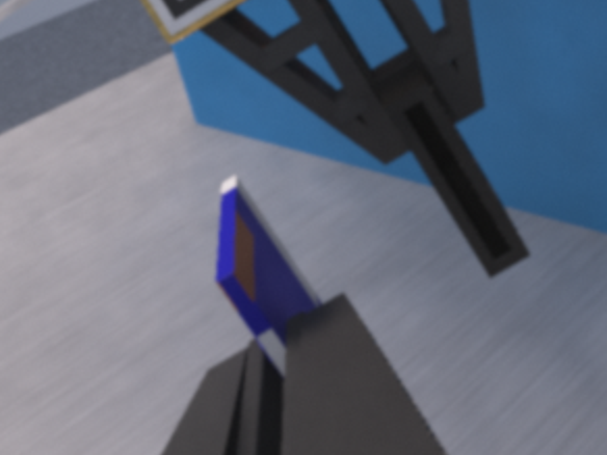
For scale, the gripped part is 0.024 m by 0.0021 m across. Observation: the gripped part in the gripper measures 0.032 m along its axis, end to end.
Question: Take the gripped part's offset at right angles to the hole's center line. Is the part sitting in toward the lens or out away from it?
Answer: out

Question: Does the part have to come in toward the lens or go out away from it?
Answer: in

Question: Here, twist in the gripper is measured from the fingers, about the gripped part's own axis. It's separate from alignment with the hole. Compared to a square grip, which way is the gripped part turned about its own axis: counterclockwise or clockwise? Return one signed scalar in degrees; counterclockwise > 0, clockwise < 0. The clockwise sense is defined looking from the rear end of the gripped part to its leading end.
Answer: 0

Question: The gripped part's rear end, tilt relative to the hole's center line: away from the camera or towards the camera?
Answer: towards

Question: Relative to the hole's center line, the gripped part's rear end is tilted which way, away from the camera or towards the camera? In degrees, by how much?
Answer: towards, 2 degrees

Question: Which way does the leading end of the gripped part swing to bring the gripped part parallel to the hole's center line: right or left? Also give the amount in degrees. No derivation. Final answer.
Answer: right, 4 degrees
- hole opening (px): (459, 183)
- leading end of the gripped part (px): (278, 251)
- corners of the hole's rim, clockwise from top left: (403, 112), (421, 102), (512, 251), (495, 260)
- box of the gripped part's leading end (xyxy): [222, 174, 332, 326]
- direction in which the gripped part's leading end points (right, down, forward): [-0.08, -0.20, 0.98]
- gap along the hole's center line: 2.2 mm
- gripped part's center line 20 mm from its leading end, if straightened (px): (274, 324)
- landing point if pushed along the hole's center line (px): (279, 245)
